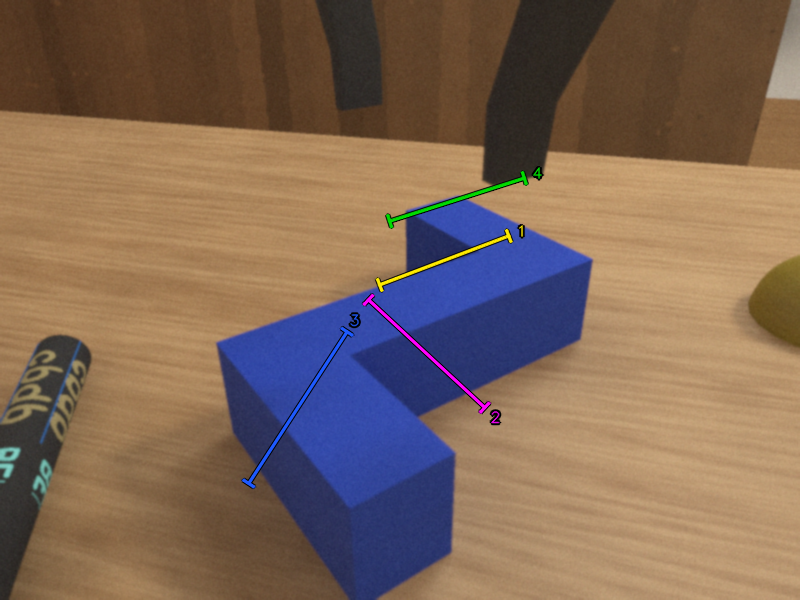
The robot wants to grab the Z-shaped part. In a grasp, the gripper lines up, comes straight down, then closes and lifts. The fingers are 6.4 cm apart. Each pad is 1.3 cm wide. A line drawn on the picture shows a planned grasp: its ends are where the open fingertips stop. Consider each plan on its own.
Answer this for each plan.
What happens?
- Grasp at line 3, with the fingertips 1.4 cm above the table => It slips out as the fingers close.
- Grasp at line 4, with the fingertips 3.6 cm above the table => The fingers miss it, and close on air.
